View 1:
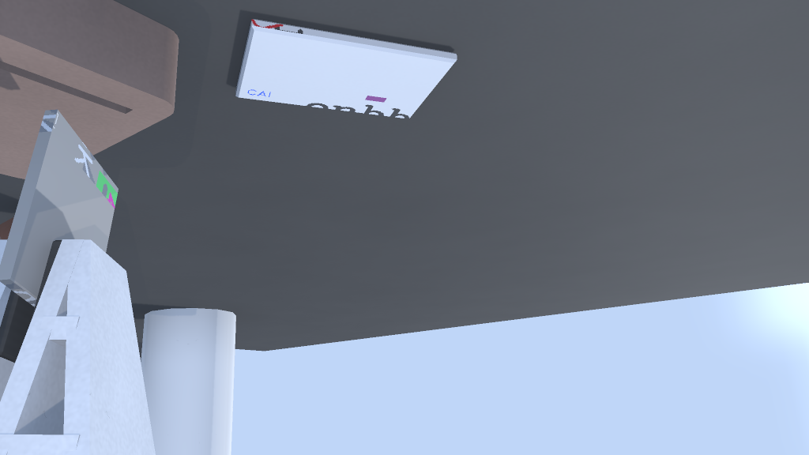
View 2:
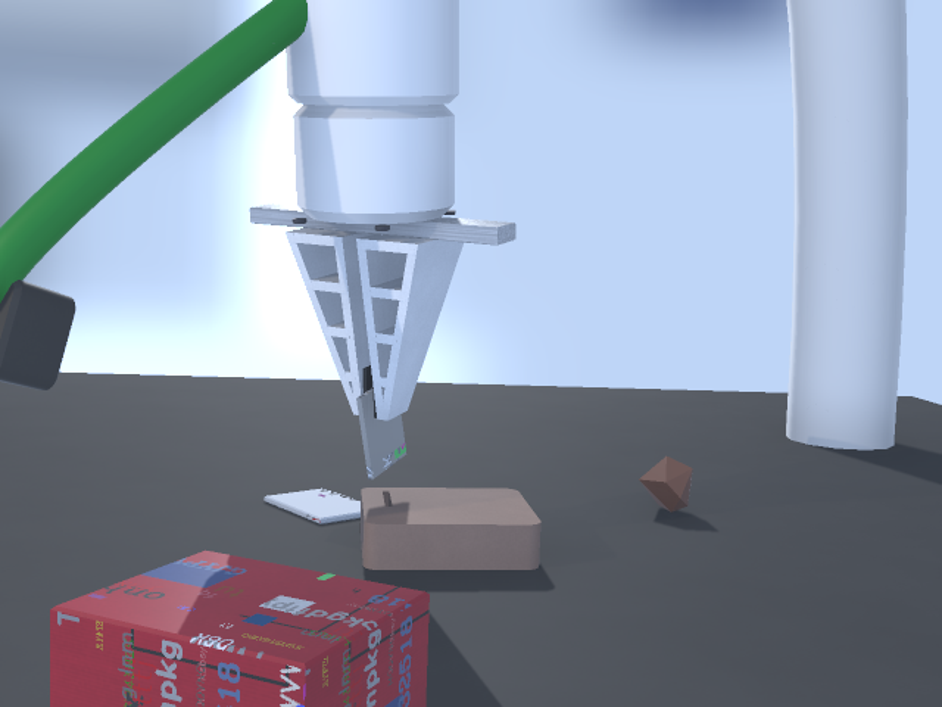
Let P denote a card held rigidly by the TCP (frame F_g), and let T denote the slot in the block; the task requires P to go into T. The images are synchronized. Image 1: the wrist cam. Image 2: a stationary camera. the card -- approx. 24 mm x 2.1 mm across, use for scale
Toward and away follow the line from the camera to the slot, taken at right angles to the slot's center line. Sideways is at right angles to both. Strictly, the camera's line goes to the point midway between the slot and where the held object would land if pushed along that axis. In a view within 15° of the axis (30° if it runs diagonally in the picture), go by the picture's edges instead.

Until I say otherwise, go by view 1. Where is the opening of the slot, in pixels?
(66, 89)
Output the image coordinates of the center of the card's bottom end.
(85, 152)
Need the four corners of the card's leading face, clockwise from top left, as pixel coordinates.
(45, 109), (58, 108), (118, 188), (108, 188)
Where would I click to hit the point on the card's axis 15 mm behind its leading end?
(68, 221)
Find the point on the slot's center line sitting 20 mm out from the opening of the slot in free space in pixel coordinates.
(54, 191)
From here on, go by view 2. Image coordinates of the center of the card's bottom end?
(387, 466)
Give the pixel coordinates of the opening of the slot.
(387, 498)
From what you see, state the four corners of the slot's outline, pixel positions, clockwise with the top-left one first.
(382, 490), (389, 491), (392, 506), (385, 506)
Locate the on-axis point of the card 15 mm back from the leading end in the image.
(382, 429)
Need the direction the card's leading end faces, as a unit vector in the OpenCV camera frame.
[0.11, 0.95, 0.29]
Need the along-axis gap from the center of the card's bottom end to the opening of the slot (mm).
11 mm
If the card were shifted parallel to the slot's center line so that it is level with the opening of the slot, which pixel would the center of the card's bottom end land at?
(387, 495)
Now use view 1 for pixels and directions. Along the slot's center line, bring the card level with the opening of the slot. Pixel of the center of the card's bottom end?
(91, 98)
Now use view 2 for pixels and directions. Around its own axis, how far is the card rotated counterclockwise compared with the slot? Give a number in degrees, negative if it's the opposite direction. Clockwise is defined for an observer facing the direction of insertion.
-36
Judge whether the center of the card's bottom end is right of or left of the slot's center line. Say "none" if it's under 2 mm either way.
none
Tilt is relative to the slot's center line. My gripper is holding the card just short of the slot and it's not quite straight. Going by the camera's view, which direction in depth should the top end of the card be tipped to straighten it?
Away from the camera
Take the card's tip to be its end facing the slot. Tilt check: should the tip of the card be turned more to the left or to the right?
left
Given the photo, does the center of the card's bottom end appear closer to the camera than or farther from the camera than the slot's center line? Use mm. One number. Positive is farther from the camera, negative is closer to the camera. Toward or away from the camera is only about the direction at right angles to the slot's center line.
+5
